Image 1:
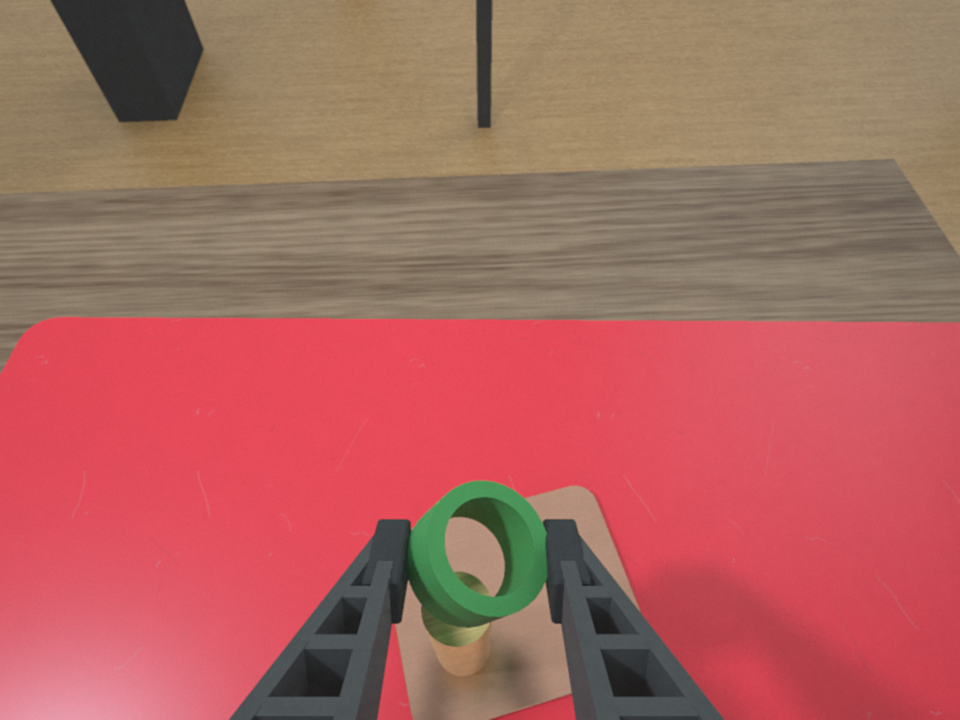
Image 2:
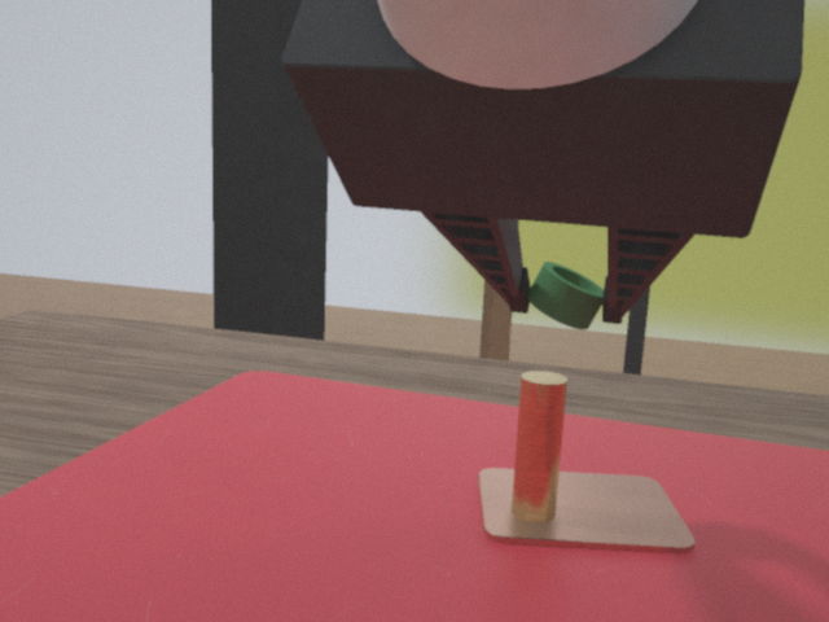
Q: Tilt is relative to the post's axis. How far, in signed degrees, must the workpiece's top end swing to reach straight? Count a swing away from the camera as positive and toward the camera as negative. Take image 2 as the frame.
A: +4.4°

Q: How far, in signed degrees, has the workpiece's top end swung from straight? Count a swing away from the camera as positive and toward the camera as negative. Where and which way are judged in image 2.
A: -4.4°

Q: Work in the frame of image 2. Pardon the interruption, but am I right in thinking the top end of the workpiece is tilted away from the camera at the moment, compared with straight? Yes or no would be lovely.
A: No

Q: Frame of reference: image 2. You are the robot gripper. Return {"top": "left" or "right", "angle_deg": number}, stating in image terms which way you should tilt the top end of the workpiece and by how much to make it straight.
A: {"top": "left", "angle_deg": 23.0}

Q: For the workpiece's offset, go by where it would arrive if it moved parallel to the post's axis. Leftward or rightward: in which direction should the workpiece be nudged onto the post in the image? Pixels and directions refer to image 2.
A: Leftward

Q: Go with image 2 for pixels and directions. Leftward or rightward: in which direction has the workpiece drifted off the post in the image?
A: Rightward

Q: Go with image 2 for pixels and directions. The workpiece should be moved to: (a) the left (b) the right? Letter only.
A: a

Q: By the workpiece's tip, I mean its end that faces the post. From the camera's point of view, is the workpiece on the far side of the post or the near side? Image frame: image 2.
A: The far side

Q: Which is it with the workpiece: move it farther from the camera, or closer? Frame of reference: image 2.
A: Move it closer to the camera, 4 mm.

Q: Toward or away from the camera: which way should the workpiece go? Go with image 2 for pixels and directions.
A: Toward the camera
